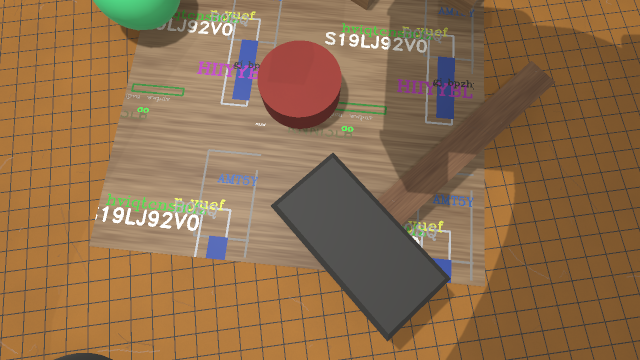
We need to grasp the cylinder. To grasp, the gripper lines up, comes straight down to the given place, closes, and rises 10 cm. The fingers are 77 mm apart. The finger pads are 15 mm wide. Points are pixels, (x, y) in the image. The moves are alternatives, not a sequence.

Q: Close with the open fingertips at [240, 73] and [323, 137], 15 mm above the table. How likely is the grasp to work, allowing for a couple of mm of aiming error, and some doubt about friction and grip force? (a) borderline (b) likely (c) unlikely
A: a

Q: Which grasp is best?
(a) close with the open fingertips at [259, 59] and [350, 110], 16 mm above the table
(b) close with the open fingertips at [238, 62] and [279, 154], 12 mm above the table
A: (a)

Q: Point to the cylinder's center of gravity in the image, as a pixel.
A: [300, 85]

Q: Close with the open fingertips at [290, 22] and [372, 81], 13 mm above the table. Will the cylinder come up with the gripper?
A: No.

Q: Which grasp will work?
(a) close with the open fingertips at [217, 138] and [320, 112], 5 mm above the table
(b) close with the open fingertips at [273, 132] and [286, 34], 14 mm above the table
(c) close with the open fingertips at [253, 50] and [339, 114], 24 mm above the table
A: (b)

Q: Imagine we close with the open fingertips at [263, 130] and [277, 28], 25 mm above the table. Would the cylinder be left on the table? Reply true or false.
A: true

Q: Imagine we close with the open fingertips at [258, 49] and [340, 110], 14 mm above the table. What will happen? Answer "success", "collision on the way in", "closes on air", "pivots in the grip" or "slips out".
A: success

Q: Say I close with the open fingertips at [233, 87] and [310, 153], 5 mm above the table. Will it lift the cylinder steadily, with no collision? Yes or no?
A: No
